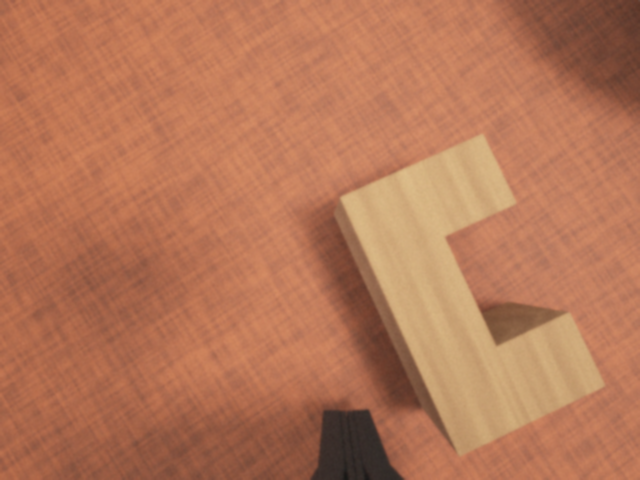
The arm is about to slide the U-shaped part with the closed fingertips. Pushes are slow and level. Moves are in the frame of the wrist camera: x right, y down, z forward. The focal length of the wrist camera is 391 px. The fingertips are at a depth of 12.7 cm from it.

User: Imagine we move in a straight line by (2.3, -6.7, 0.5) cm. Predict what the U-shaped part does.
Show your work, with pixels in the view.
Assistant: The push goes from (346, 428) to (414, 222).
In the view, it goes mostly up.
The center of mass is at (441, 291). Projected to the push's height, it's at (434, 290).
The push's line passes left of the center of mass.
Pushing up, left of the center of mass, turns it clockwise.
Answer: It slides, and turns clockwise by about 20° (seen from above).
